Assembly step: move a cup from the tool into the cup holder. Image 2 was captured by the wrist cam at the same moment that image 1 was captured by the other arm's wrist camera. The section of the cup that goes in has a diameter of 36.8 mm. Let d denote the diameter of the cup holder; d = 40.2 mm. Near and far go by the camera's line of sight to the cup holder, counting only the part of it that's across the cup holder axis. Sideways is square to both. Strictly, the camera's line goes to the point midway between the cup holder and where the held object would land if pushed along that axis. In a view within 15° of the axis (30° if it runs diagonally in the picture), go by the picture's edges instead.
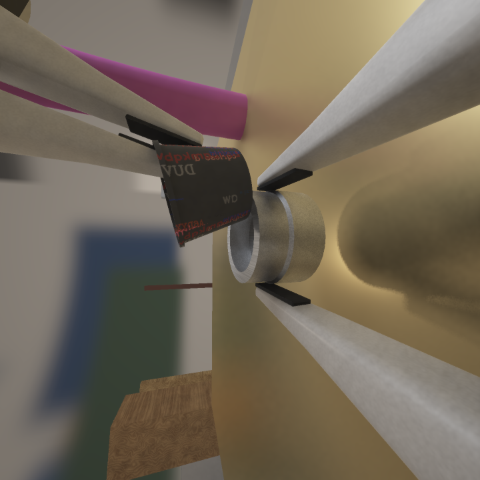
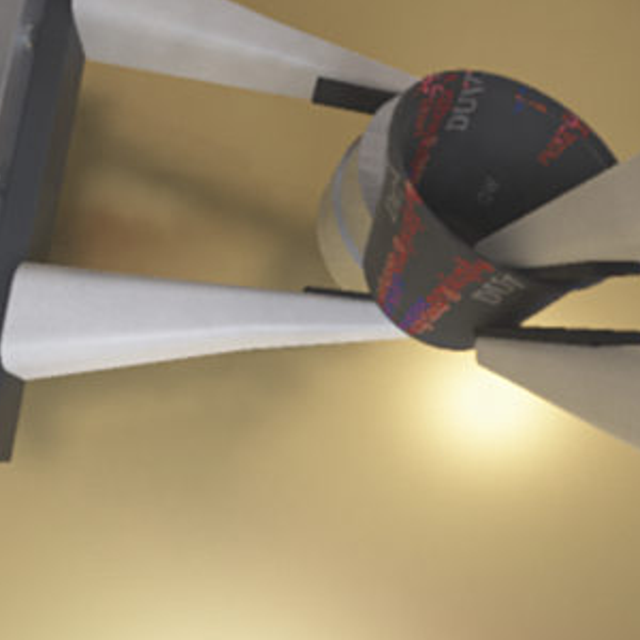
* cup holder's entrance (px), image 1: [239, 236]
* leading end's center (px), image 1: [236, 186]
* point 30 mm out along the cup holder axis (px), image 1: [185, 235]
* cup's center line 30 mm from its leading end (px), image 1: [178, 196]
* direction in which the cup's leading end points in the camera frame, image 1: [0.91, -0.25, 0.32]
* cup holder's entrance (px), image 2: [460, 183]
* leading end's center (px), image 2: [442, 276]
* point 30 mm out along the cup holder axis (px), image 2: [527, 118]
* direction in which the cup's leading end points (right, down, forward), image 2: [-0.35, 0.49, 0.80]
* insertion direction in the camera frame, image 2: [-0.38, 0.25, 0.89]
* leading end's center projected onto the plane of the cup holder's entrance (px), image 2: [433, 283]
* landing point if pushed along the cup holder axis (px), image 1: [244, 187]

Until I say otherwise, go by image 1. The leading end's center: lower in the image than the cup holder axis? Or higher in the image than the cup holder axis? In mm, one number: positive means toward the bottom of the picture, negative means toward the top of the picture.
-27

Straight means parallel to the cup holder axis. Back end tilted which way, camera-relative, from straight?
Toward the camera.

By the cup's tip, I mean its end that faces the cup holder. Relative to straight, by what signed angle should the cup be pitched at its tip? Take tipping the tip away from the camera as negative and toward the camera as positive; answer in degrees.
+3°

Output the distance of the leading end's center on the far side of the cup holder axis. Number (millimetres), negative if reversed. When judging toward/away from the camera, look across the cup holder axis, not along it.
-3

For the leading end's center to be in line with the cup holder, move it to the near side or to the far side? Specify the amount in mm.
far side, 3 mm

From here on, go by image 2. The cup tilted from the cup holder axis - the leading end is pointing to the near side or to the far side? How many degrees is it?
near side, 10°

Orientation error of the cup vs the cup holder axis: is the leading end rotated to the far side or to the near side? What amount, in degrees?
near side, 10°

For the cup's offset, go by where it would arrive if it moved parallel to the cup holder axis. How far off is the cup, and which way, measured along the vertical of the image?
14 mm toward the bottom

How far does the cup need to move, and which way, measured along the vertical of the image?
14 mm toward the top
